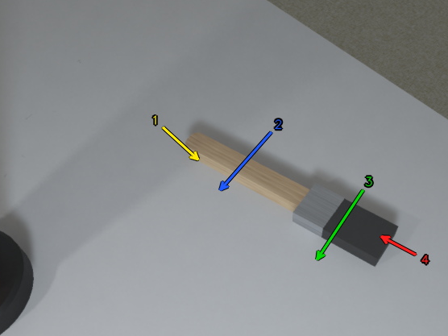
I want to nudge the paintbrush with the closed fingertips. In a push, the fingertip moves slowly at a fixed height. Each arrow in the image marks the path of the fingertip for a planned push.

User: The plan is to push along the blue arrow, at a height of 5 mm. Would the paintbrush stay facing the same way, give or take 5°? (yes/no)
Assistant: no
